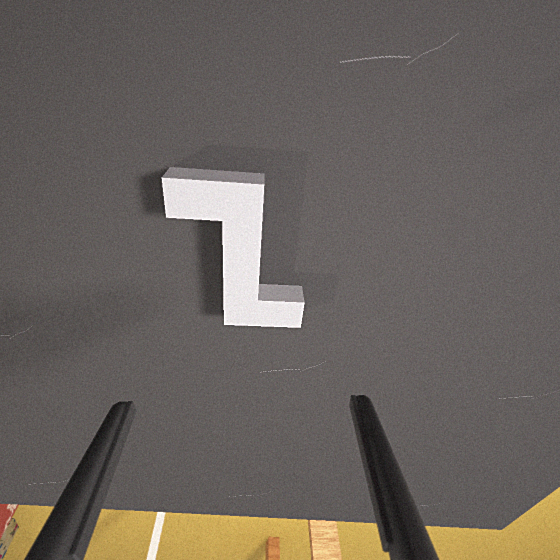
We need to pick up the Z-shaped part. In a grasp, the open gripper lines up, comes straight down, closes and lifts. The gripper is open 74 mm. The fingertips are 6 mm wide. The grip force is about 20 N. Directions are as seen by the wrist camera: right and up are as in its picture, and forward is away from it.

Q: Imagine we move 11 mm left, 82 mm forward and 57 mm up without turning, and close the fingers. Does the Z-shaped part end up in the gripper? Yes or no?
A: Yes
